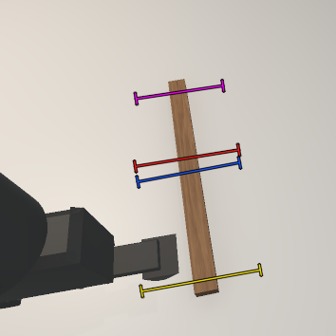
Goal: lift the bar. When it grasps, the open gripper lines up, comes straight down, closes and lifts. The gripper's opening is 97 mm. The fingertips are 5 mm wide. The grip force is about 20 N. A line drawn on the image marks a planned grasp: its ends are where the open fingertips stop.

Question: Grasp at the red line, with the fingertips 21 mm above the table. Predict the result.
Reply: The fingers miss it, and close on air.
